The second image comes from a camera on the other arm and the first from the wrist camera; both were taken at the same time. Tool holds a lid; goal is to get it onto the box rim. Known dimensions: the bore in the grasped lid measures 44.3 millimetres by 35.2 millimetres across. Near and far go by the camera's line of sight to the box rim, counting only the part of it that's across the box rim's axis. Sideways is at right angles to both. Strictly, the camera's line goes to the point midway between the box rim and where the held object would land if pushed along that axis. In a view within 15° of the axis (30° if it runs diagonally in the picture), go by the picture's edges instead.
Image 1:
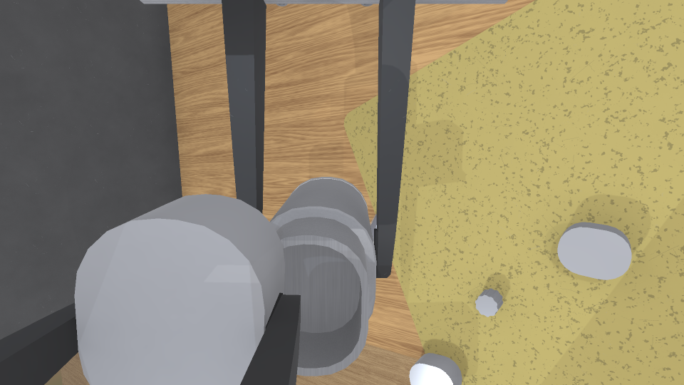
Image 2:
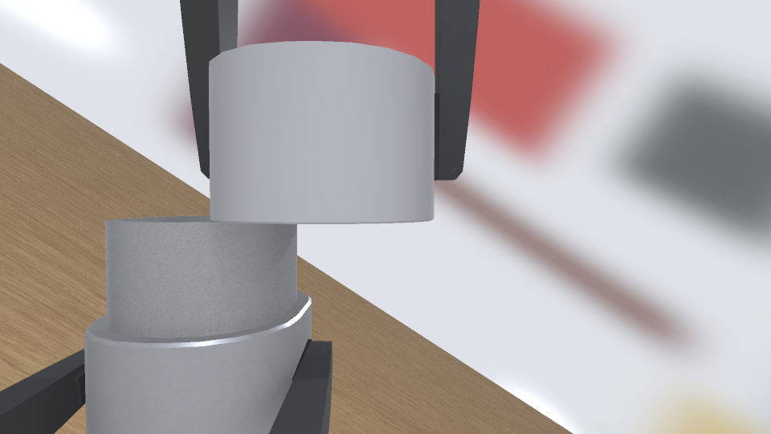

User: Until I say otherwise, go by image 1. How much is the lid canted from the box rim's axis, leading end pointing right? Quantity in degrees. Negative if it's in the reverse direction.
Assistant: 0
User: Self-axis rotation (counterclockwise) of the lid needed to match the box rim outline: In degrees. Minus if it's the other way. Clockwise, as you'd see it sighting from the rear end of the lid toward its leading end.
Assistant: 3
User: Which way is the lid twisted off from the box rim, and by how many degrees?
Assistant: Clockwise, 3°
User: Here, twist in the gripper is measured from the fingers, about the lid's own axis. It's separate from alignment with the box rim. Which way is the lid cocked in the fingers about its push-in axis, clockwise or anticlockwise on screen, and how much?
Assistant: clockwise, 3°
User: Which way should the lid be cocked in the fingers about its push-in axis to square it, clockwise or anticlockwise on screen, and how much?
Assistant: anticlockwise, 3°
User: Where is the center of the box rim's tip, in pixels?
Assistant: (309, 308)
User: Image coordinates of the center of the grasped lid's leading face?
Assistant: (212, 280)
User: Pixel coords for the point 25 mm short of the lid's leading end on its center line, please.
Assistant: (171, 329)
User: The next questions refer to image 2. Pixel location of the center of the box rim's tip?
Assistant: (213, 218)
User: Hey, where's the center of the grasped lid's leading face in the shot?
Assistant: (331, 218)
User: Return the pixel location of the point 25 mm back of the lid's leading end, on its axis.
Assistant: (331, 91)
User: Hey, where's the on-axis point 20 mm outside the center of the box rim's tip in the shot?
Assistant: (212, 125)
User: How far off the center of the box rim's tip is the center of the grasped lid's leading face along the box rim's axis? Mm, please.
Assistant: 0 mm
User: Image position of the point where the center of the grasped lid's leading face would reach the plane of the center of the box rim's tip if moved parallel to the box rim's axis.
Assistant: (331, 219)
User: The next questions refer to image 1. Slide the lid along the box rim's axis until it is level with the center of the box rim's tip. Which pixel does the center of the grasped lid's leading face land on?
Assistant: (213, 280)
